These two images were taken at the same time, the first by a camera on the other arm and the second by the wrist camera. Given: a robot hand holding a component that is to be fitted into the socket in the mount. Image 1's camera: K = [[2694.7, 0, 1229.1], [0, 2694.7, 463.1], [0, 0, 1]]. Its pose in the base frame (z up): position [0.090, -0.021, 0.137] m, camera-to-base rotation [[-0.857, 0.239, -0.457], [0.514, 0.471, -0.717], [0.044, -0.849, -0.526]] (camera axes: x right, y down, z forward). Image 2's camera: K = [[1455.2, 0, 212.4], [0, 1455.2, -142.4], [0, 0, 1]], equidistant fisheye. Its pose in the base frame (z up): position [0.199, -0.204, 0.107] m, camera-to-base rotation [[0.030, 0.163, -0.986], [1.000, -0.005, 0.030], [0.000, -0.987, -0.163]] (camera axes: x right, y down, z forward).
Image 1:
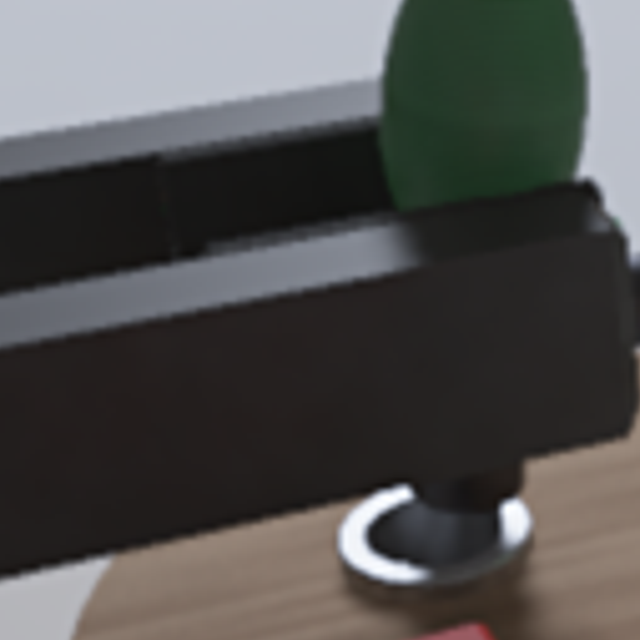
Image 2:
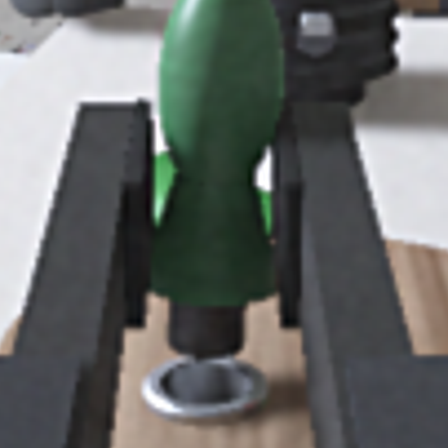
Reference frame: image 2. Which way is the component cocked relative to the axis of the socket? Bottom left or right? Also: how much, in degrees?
Left, 3 degrees
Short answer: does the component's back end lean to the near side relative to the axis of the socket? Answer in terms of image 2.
No
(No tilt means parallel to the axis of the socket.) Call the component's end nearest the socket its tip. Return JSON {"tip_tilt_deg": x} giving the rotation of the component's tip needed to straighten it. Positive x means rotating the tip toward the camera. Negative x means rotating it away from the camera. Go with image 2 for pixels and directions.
{"tip_tilt_deg": -8}
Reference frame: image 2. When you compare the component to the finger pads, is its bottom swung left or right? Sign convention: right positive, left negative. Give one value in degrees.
-3
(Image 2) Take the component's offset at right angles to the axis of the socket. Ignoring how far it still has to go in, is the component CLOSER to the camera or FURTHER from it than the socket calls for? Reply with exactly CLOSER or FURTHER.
FURTHER
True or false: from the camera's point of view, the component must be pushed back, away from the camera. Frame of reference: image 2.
False
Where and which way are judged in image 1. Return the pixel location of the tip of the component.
[464, 483]
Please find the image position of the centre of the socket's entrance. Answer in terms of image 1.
[434, 529]
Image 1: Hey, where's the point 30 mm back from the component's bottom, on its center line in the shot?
[483, 131]
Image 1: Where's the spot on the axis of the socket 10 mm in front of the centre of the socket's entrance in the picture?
[419, 418]
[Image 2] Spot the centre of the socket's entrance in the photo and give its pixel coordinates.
[206, 382]
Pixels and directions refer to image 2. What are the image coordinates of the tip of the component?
[205, 346]
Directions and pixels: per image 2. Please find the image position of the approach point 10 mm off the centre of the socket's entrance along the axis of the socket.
[206, 307]
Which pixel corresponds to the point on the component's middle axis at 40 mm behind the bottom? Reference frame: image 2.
[224, 13]
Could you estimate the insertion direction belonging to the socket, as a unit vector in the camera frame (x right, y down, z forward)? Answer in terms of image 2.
[0.00, 0.99, 0.16]
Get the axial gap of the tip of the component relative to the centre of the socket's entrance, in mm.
3.4 mm
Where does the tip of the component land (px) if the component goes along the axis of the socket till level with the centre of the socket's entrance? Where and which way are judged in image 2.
[205, 371]
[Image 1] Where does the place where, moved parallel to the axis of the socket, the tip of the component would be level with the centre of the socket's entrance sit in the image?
[468, 520]
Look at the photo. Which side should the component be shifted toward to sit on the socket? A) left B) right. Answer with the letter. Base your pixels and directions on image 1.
A
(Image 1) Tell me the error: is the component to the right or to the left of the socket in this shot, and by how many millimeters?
To the right, 2.6 millimeters
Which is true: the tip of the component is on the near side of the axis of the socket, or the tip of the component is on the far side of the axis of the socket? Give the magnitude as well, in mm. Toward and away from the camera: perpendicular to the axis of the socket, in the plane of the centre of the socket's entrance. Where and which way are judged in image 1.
Far side, 0.6 mm
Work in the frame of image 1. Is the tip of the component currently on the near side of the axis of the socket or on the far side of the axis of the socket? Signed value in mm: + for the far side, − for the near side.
0.6
